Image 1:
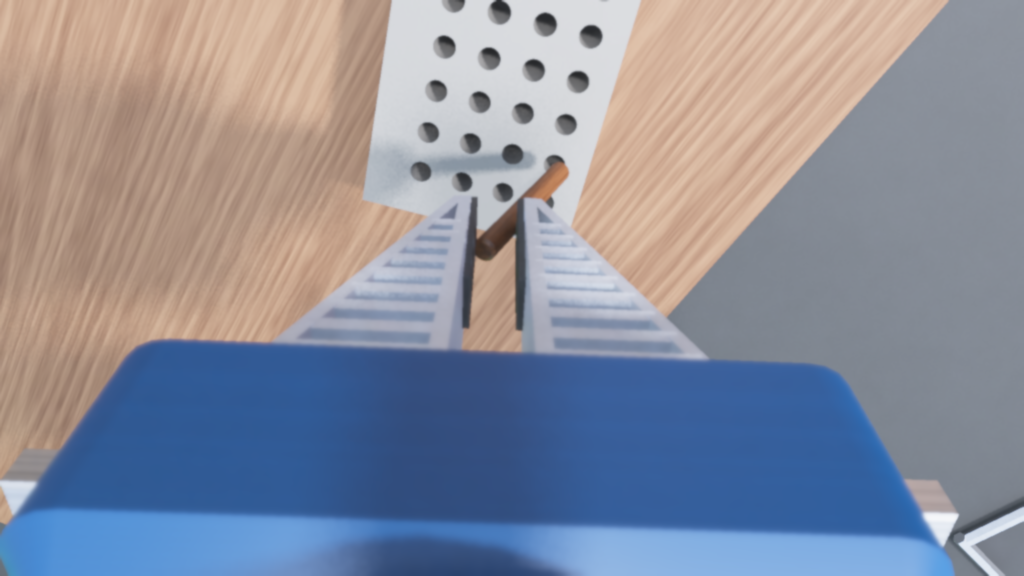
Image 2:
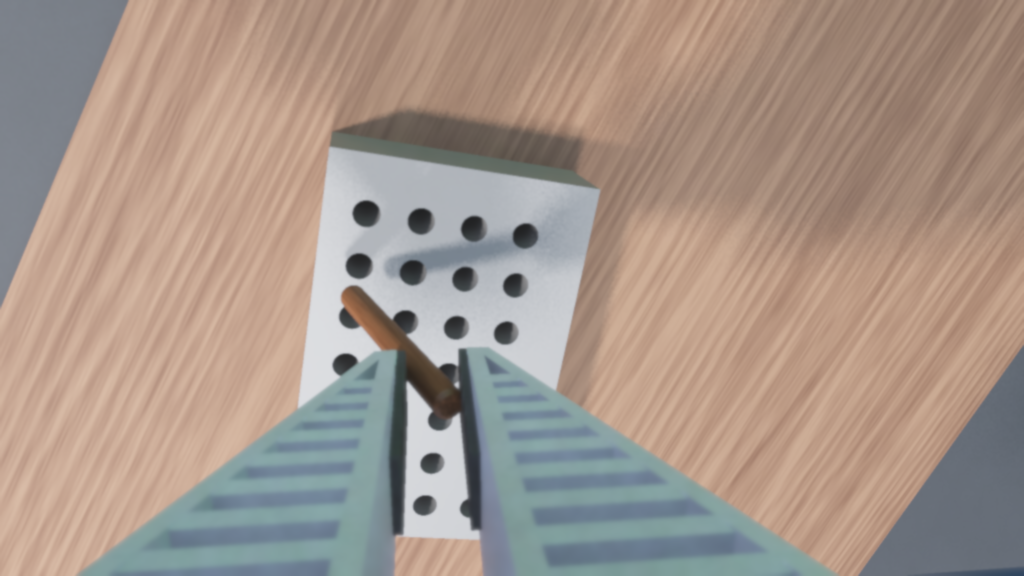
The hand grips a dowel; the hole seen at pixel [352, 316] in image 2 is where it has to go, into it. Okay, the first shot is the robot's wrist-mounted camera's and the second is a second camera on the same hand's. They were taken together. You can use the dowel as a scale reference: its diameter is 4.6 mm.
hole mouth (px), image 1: x=565, y=124
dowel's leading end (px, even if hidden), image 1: x=560, y=170
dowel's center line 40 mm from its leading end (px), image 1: x=495, y=238
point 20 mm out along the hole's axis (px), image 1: x=563, y=155
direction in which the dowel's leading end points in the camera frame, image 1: [0.36, -0.44, 0.82]
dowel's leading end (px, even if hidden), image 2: x=351, y=295
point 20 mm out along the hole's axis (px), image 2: x=352, y=356
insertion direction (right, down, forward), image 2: [-0.19, -0.32, 0.93]
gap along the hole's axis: 9.8 mm
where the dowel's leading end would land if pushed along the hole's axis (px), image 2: x=351, y=279
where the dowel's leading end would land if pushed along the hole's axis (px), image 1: x=561, y=155
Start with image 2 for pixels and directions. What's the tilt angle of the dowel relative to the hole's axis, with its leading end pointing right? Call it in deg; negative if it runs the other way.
-16
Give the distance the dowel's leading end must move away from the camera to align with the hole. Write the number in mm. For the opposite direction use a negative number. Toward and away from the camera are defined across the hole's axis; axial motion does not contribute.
7.8
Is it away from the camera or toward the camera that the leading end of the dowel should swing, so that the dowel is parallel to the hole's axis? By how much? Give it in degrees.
away, 1 degree
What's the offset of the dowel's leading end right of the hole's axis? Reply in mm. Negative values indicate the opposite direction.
-0.1
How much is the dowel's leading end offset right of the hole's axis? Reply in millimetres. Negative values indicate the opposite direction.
-0.1
